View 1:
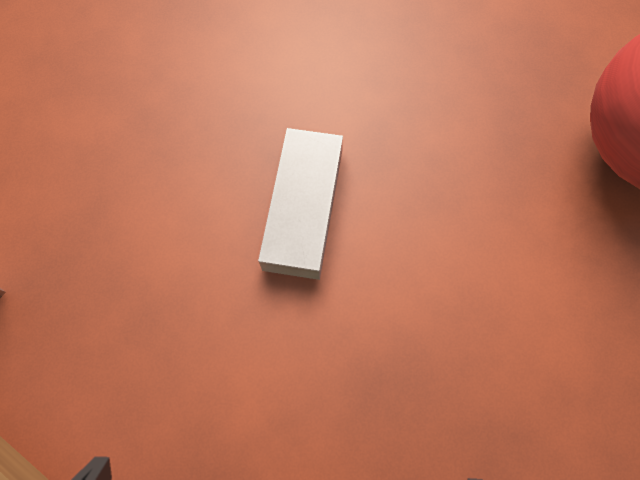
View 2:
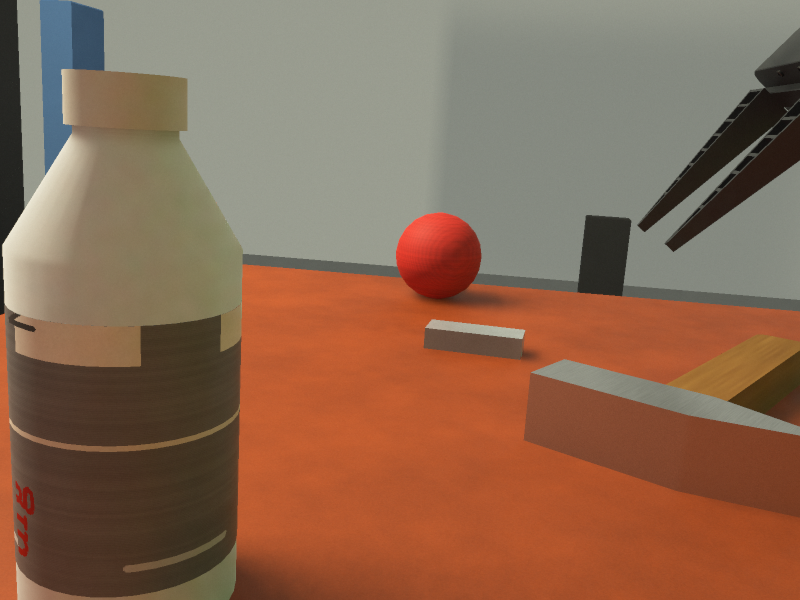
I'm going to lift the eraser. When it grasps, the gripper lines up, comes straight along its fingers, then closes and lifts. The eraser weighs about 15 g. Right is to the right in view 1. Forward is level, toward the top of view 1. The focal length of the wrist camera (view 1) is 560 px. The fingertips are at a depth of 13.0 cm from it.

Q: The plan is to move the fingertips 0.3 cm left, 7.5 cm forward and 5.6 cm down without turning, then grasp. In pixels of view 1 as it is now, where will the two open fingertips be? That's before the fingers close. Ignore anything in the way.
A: [183, 246] and [405, 256]

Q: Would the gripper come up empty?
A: Yes

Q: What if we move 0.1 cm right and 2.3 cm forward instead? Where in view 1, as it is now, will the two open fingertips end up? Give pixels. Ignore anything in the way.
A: [126, 366] and [461, 384]

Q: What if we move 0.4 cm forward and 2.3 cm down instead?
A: [143, 449] and [445, 467]

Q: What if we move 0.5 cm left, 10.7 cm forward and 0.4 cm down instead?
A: [143, 93] and [414, 103]

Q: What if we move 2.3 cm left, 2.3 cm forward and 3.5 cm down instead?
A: [88, 382] and [357, 396]
